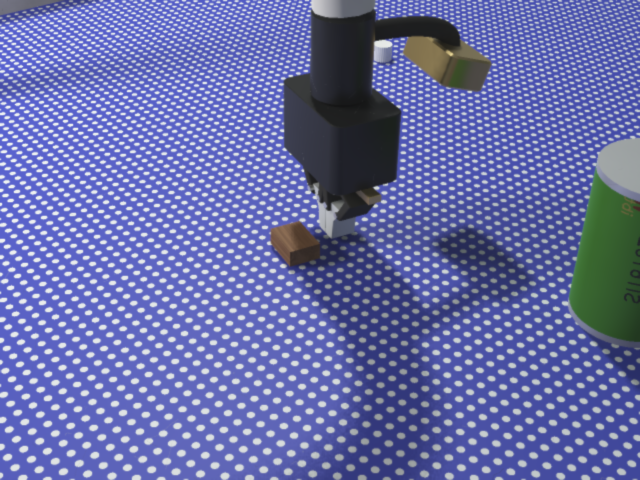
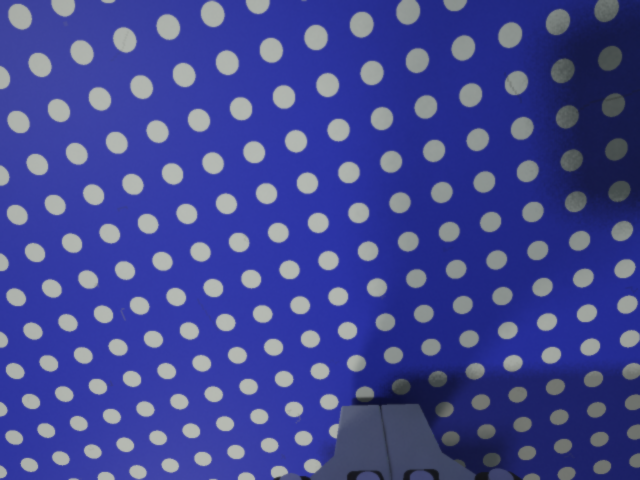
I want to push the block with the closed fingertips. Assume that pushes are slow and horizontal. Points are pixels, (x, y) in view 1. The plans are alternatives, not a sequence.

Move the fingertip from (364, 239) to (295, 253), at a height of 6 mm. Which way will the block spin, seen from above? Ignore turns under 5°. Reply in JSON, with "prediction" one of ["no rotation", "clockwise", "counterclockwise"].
{"prediction": "clockwise"}

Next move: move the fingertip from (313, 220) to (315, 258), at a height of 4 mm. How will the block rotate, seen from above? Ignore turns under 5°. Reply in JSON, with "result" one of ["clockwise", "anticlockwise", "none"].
{"result": "clockwise"}

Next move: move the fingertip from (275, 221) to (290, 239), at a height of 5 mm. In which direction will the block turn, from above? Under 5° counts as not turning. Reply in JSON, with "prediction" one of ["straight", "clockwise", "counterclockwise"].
{"prediction": "straight"}
